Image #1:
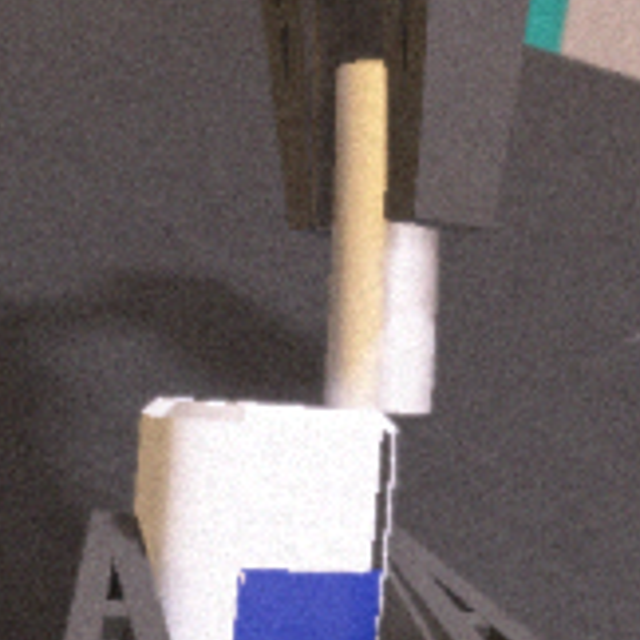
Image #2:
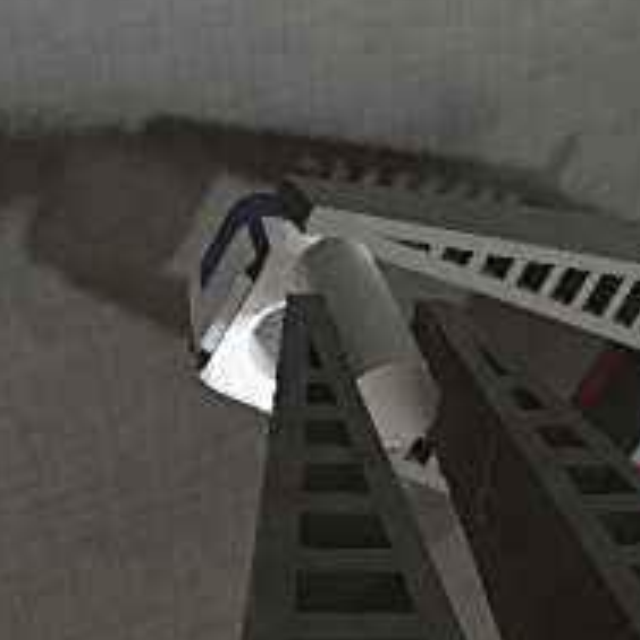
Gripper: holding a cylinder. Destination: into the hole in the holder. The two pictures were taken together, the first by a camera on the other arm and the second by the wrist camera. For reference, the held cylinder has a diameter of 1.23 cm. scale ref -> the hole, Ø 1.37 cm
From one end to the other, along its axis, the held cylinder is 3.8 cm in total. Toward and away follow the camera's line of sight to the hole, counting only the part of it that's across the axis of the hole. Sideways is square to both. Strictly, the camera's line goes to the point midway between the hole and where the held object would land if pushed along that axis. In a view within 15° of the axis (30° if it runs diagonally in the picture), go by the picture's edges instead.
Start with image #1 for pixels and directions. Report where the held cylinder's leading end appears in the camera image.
[376, 408]
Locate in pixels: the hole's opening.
[260, 405]
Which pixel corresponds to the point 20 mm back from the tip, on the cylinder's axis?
[385, 231]
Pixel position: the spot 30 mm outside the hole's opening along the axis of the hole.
[273, 136]
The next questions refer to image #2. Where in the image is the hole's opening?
[291, 348]
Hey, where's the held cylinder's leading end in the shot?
[333, 273]
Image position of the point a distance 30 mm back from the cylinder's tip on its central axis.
[377, 373]
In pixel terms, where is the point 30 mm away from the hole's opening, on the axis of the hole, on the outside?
[320, 451]
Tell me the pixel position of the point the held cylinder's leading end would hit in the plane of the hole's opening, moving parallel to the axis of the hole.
[333, 272]
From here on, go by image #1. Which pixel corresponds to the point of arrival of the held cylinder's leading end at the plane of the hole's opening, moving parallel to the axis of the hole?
[376, 411]
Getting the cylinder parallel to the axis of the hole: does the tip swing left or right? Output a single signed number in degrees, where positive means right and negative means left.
0
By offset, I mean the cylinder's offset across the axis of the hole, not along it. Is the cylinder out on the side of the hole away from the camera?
Yes
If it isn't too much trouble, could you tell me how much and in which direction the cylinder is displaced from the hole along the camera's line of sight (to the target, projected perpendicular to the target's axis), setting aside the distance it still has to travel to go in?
4.4 mm away from the camera
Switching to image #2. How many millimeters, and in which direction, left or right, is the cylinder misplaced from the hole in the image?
9.6 mm, right
